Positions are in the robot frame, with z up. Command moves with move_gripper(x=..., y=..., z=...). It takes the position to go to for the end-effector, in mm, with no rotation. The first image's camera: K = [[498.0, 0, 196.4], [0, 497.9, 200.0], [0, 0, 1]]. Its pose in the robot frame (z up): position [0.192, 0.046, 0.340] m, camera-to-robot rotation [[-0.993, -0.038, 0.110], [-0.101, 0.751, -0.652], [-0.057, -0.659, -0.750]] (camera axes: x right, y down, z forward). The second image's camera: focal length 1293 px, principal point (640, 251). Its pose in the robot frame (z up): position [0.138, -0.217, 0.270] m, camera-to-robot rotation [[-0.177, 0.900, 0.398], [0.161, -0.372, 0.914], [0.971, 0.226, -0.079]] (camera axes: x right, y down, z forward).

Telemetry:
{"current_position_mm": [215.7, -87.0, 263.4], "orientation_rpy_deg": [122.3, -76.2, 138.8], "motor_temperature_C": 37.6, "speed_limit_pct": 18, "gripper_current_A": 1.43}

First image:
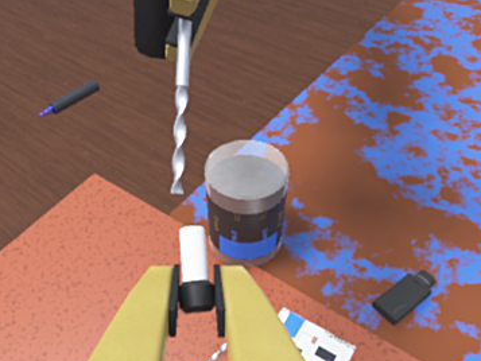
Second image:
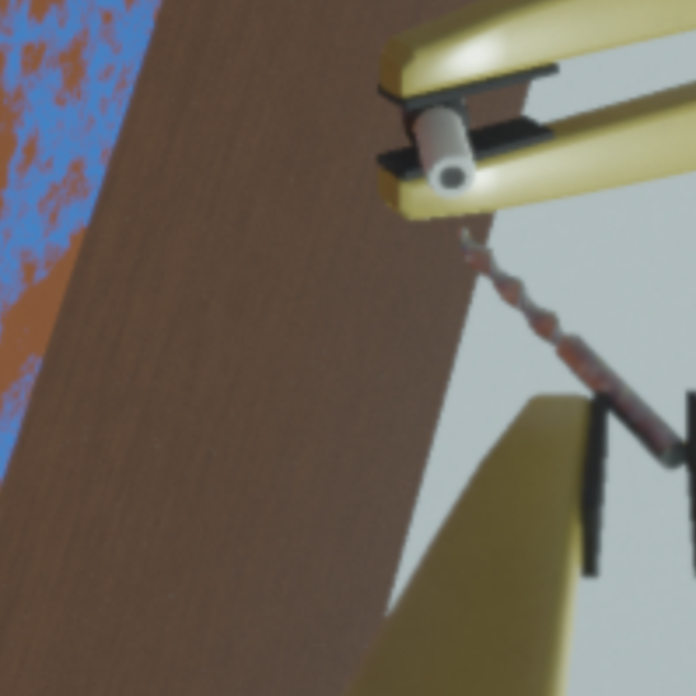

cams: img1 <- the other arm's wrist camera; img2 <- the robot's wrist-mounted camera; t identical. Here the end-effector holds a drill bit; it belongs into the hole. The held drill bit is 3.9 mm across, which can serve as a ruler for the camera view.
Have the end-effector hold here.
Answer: move_gripper(x=215.7, y=-87.0, z=263.4)
